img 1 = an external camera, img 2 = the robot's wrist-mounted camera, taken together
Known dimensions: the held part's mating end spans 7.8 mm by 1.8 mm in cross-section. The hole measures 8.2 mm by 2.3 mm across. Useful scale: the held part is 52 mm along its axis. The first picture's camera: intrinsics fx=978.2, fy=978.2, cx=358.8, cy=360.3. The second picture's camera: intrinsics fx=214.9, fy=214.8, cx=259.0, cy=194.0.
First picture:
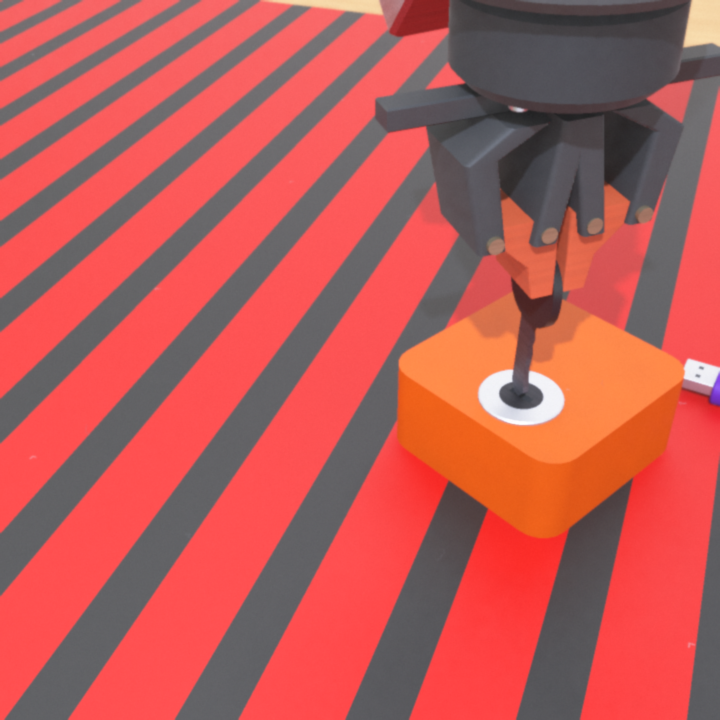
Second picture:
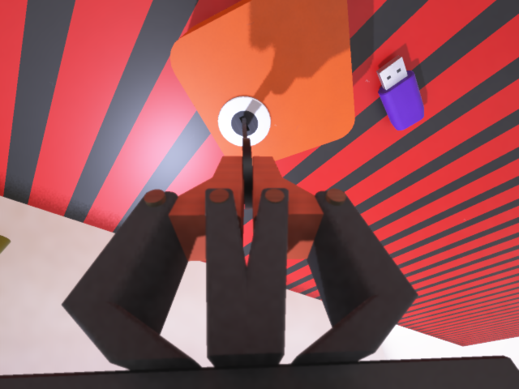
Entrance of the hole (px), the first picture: (521, 395)
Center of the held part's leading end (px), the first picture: (518, 393)
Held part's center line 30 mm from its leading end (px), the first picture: (531, 312)
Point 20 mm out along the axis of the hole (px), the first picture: (527, 342)
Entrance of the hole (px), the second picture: (244, 124)
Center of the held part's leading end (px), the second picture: (243, 122)
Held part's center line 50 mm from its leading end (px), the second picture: (248, 192)
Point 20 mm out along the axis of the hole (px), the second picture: (244, 145)
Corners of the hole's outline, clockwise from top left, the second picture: (239, 117), (243, 115), (249, 130), (245, 131)
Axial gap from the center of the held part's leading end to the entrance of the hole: 0.2 mm
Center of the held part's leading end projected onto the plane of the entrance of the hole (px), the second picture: (243, 122)
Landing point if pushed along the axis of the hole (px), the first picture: (518, 393)
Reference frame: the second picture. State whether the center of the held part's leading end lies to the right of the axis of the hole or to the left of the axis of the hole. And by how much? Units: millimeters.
Left, 0.4 mm
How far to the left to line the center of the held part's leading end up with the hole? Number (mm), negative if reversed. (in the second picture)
-0.4
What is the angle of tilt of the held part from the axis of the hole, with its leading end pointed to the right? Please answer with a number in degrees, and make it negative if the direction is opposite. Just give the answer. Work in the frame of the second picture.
-1.4
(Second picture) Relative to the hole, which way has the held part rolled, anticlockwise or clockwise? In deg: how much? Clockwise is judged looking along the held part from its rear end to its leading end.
Clockwise, 22.7 deg
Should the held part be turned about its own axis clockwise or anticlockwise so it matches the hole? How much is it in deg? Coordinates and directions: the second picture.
Anticlockwise, 22.7 deg
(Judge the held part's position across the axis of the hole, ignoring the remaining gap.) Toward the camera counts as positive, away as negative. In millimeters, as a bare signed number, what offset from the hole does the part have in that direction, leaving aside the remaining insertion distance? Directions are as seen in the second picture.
0.9
